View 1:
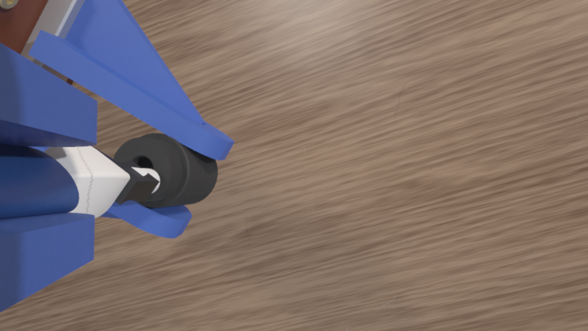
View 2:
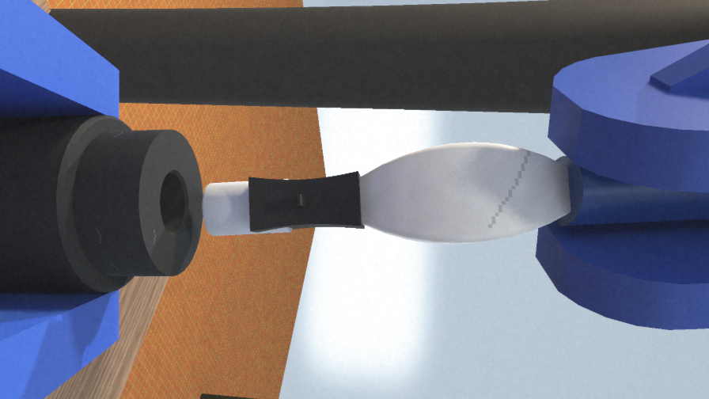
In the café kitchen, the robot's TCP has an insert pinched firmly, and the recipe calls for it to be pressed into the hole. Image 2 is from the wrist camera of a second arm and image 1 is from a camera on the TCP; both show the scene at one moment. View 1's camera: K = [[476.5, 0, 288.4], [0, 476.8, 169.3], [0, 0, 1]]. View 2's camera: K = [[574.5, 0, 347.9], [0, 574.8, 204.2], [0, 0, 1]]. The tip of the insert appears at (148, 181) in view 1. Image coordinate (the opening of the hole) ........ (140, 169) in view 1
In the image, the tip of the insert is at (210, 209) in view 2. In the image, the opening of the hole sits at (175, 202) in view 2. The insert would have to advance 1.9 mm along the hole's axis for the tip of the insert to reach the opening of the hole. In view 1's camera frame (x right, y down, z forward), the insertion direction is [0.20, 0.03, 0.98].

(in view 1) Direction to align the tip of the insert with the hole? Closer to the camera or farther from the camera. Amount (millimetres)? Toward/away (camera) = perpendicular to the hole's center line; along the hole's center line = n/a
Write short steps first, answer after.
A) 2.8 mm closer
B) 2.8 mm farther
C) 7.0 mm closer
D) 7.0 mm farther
View 1: leading end at (148, 181), hole at (140, 169)
View 2: leading end at (210, 209), hole at (175, 202)
Let g be the gap along the axis, d the offset away from view 1's camera, and s the offset downward in view 1
s ≈ 2.3 mm
In view 1 it looks -1.6 mm out along the axis: 0.48 g + 0.88 d - 0.02 s = -1.6
In view 2 it looks 3.3 mm out along the axis: 0.91 g - 0.37 d + 0.2 s = 3.3
Solving: g = 2.0 mm, d = -2.8 mm
Answer: B

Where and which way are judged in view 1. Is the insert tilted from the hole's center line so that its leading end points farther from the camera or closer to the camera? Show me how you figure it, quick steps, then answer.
If it were straight, the insert would be seen about 28° from end-on
It's seen about 24° from end-on
Its rear end leans 28 - 24 = 4° closer to the camera, so its leading end points farther from the camera
Answer: farther
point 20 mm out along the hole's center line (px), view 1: (79, 165)
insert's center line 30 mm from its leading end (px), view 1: (57, 179)
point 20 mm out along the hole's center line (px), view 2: (395, 200)
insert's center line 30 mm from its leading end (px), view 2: (526, 193)
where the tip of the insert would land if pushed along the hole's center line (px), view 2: (191, 209)
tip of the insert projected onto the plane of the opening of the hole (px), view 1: (152, 181)

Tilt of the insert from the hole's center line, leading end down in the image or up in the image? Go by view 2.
down

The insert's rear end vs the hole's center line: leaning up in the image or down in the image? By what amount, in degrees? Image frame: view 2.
up, 2°
